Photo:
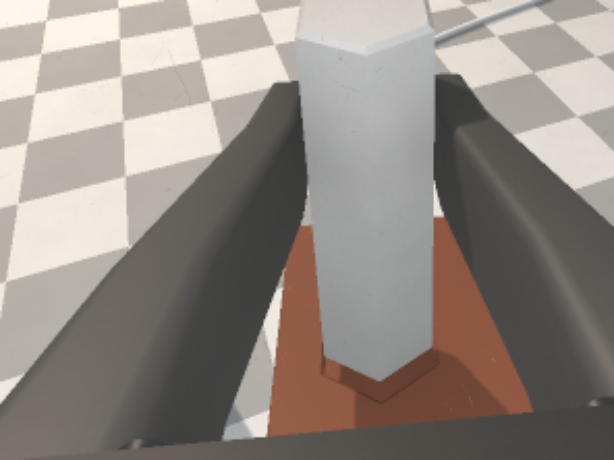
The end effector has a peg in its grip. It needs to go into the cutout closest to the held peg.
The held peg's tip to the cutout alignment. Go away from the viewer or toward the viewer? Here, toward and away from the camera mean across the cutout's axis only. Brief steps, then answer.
Tip at x=377, y=326, cutout at x=379, y=338
Gap along the axis ≈ 11.0 mm
Pushed straight in, it lands at x=378, y=353
Its miss has a component of 15.7 px toward the viewer
Scale that way ≈ 3.35 px/mm
Offset = 15.7 / 3.35 = 4.7 mm
=> away
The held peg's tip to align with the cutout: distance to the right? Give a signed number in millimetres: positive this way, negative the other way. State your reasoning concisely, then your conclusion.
Tip at x=377, y=326, cutout at x=379, y=338
Gap along the axis ≈ 11.0 mm
Pushed straight in, it lands at x=378, y=353
Its miss has a component of 1.3 px to the left
Scale that way ≈ 3.61 px/mm
Offset = 1.3 / 3.61 = 0.4 mm
=> 0.4
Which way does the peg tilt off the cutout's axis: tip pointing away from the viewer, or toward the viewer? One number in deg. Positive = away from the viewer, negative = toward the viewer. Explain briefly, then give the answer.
If it were straight, the peg would be seen about 37° from end-on
It's seen about 37° from end-on
Its rear end leans 37 - 37 = 0°
=> 0
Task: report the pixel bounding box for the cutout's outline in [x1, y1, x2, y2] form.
[324, 288, 434, 396]
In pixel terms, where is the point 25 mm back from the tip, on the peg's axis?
x=374, y=259
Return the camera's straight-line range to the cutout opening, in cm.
21.5 cm
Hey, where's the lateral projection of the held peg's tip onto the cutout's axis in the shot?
x=378, y=311
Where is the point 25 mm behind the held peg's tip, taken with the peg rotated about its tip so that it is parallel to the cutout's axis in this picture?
x=375, y=259
